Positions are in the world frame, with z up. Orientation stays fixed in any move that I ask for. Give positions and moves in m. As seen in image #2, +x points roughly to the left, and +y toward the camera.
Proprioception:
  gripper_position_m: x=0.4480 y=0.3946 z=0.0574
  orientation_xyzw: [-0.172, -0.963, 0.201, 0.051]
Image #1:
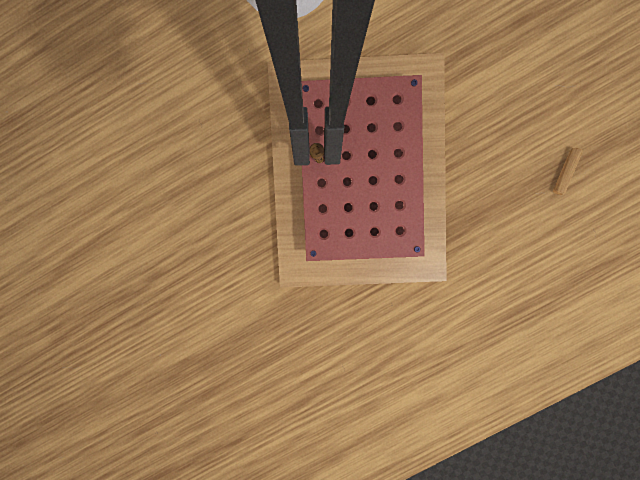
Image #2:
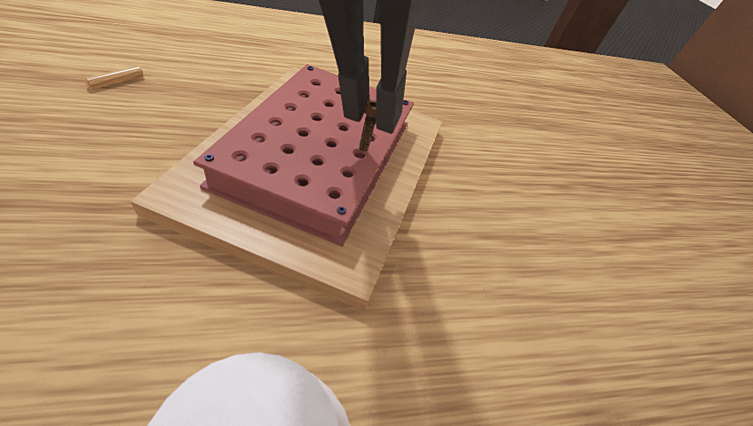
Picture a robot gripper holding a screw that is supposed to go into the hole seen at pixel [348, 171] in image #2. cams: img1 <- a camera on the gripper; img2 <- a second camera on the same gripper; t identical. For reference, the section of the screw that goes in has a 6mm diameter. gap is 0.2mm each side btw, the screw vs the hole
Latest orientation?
[-0.172, -0.963, 0.201, 0.051]

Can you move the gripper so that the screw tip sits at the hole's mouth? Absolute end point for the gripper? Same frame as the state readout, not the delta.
x=0.4558 y=0.4136 z=0.0551

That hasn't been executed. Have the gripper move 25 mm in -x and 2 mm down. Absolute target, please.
x=0.4230 y=0.3946 z=0.0554
